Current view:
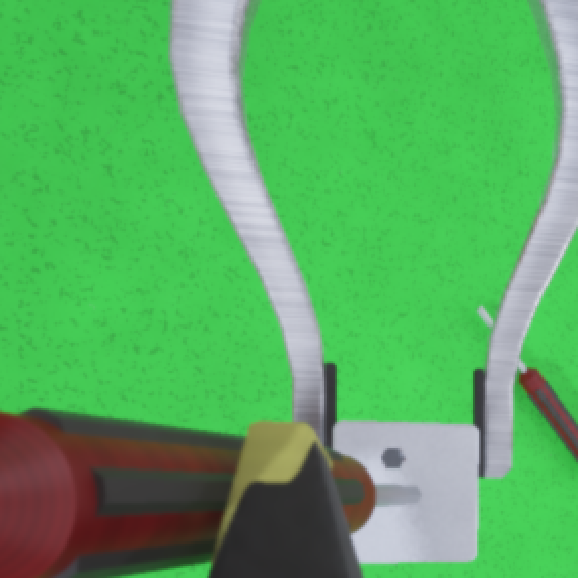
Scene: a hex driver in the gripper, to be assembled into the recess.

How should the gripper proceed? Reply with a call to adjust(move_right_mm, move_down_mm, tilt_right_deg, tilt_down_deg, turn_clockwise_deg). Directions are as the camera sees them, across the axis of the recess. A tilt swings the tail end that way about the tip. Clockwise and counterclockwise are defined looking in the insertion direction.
adjust(-3.3, -6.6, 16, 3, 0)
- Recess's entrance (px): (392, 458)
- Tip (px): (412, 494)
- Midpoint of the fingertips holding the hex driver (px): (193, 439)
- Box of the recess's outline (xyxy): [381, 448, 404, 468]
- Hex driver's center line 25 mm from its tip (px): (370, 495)
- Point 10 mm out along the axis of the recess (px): (393, 459)
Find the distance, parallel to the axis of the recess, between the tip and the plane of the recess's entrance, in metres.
Can't tell exactly from nearly end-on: roughly 0.000 to 0.007 m. A look from the side would help.
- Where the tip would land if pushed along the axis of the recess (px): (412, 494)
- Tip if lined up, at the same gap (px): (392, 458)
